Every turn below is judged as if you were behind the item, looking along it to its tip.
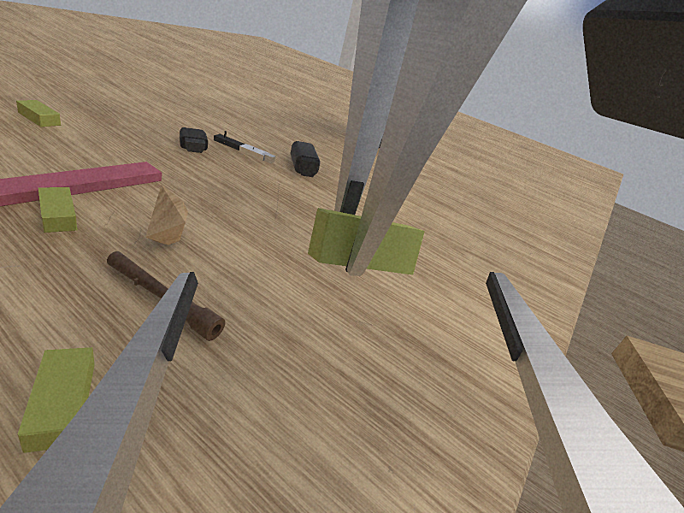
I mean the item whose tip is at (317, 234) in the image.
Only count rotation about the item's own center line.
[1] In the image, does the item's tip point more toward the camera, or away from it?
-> toward

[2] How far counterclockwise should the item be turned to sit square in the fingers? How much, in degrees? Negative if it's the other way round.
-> 16
